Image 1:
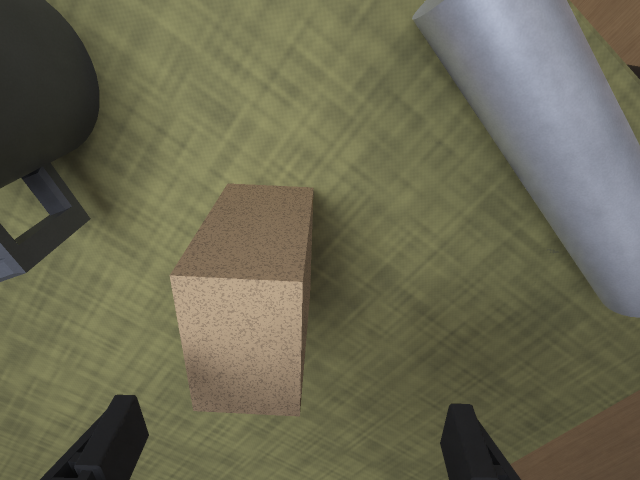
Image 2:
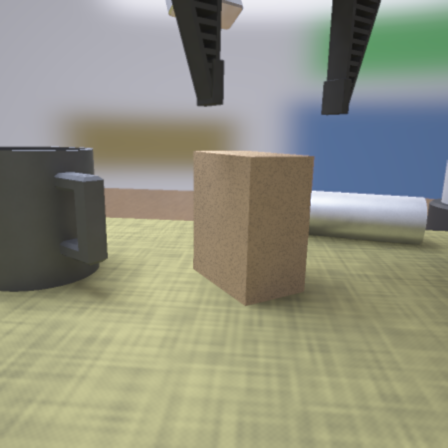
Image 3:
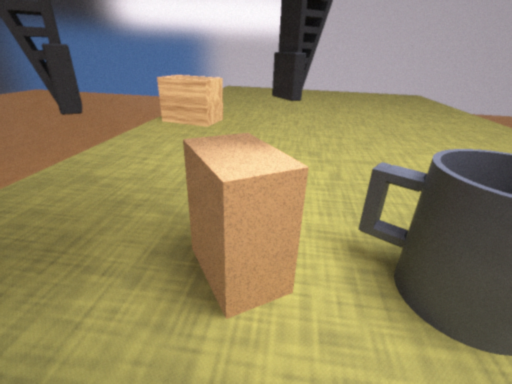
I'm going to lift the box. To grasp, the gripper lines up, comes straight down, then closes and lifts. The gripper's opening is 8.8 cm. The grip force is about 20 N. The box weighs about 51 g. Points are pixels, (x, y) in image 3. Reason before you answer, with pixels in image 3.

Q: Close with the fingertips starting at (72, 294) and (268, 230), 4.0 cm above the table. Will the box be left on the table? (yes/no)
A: Way in: a finger hits the box at (283, 168).
Answer: yes
